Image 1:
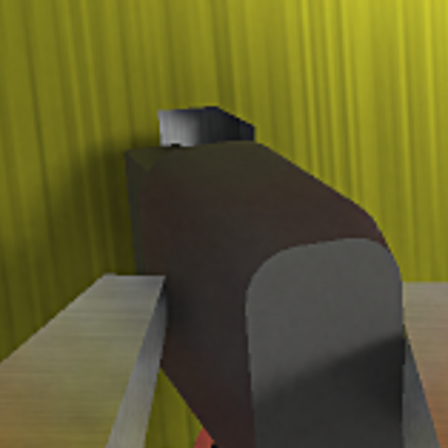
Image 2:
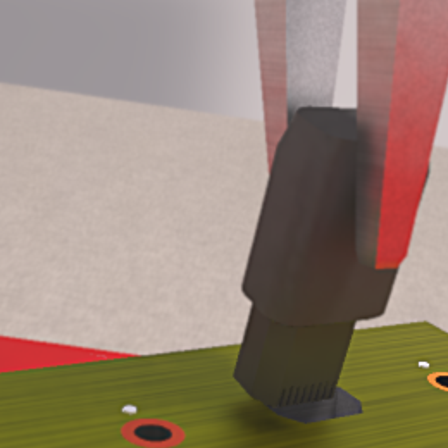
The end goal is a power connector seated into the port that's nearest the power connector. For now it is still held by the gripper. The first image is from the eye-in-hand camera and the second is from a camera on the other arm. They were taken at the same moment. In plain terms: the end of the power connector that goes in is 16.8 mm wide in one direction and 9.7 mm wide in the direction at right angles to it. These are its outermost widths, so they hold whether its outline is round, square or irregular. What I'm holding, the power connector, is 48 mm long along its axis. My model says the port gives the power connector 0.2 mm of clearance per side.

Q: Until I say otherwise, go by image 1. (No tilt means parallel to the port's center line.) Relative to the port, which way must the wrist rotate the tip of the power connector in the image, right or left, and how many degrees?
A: Right, 10 degrees
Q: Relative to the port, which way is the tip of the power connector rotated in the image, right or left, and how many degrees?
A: Left, 10 degrees
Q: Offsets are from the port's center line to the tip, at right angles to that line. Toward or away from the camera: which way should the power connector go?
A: Toward the camera
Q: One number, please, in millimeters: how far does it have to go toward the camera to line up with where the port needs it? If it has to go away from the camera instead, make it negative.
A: +2.1 mm
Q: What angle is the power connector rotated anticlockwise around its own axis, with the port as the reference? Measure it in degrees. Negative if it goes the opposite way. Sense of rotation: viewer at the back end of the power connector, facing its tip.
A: 0
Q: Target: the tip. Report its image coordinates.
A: (175, 221)
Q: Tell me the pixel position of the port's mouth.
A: (212, 185)
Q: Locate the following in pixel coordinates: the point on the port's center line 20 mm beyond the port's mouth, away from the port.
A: (232, 236)
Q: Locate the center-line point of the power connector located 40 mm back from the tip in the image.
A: (296, 338)
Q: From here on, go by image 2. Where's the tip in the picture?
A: (288, 387)
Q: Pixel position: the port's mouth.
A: (316, 405)
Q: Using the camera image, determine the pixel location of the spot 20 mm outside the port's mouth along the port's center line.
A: (335, 293)
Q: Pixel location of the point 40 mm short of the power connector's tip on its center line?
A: (350, 172)
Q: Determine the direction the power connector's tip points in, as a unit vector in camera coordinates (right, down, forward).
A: [-0.24, 0.88, 0.42]
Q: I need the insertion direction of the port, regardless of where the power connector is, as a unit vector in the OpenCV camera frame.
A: [-0.14, 0.95, 0.29]
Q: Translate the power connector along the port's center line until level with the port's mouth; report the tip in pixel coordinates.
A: (287, 396)
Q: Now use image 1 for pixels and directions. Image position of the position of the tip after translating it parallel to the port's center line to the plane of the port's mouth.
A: (174, 217)
